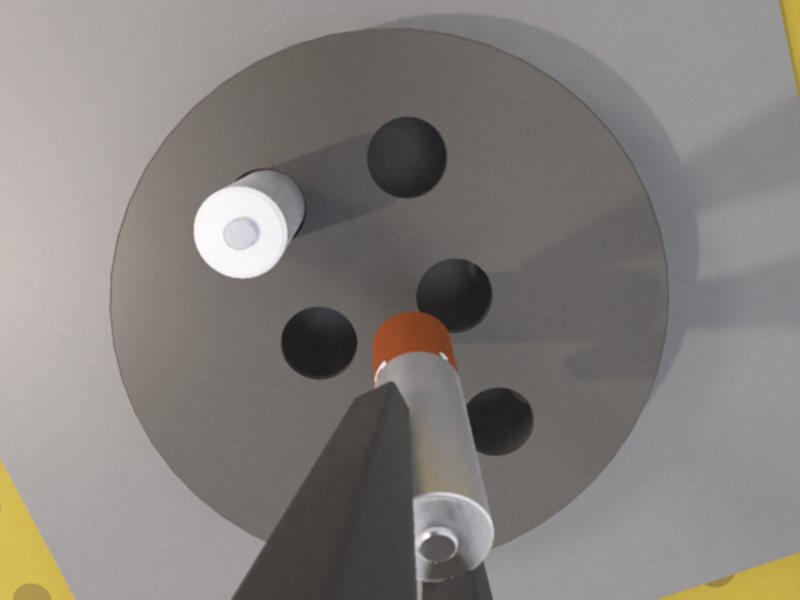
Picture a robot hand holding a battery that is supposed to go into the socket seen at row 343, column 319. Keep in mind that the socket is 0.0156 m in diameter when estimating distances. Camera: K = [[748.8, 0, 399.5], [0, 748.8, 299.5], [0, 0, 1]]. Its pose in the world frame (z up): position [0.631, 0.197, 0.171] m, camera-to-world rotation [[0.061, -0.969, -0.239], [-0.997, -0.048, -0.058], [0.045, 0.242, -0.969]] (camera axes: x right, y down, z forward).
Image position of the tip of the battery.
(412, 345)
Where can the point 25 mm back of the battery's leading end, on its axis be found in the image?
(422, 424)
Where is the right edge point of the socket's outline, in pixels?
(357, 343)
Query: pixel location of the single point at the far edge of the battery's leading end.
(410, 379)
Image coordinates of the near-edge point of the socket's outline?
(318, 306)
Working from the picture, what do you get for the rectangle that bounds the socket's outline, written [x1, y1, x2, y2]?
[280, 306, 357, 379]
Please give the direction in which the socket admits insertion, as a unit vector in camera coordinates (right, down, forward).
[-0.05, -0.24, 0.97]
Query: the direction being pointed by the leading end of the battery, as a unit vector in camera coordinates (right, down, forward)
[-0.05, -0.42, 0.90]
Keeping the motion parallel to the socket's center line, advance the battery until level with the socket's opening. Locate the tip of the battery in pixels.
(407, 323)
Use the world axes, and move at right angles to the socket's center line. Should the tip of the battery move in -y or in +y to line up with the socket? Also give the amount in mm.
17.7 mm +y
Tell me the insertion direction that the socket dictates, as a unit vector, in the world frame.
[0.00, 0.00, -1.00]
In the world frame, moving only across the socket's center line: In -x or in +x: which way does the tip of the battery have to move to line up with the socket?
-x
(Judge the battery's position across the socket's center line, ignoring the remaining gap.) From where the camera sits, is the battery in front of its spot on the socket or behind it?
in front
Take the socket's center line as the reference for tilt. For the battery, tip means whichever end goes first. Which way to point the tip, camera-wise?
Away from the camera.
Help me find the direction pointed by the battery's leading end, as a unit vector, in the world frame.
[0.19, 0.01, -0.98]
